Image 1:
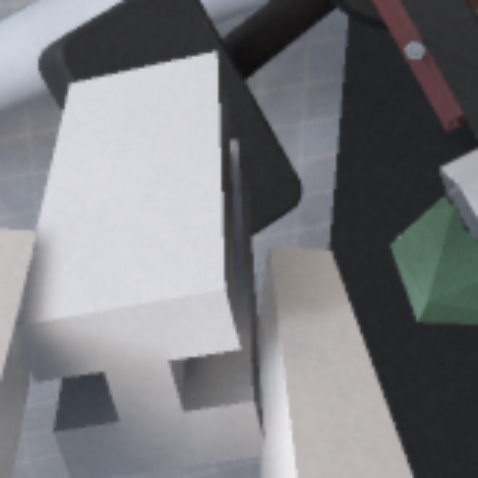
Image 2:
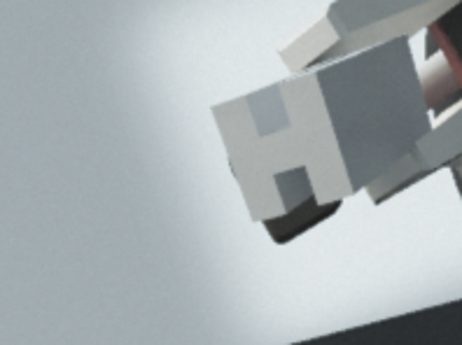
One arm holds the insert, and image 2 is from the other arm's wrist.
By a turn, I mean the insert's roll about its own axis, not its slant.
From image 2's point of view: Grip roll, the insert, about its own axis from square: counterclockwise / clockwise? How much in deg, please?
Clockwise, 17°
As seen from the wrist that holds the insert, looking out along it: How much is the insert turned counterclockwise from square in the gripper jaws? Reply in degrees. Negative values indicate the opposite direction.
17
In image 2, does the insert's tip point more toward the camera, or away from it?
Toward
